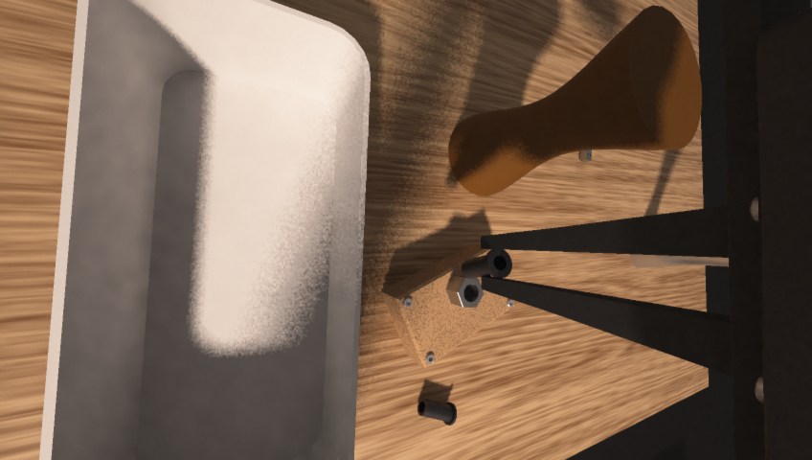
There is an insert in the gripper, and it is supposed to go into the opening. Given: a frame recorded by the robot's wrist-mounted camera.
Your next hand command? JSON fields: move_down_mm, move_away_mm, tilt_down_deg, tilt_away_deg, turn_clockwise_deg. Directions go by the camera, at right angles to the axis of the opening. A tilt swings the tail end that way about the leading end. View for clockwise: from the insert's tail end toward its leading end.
{"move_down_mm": 14.1, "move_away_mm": 15.8, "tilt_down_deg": 10, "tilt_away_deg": 6, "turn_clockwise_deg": 0}
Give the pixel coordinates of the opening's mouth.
x=471, y=292
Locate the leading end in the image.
x=469, y=269
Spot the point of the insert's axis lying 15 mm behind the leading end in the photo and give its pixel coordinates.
x=485, y=265
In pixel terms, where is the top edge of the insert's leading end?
x=470, y=259
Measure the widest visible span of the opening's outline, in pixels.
18
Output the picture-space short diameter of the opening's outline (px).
15
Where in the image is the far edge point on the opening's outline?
x=478, y=294
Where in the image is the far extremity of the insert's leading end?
x=477, y=270
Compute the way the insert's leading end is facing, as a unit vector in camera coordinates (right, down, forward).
[-0.37, 0.22, 0.90]
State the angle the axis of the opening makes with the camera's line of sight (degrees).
39
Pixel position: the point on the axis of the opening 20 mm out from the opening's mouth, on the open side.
x=492, y=298
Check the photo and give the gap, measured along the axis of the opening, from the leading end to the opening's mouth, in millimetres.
15
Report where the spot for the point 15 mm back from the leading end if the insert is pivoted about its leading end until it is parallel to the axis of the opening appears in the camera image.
x=487, y=271
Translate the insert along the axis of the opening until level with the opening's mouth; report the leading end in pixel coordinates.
x=455, y=267
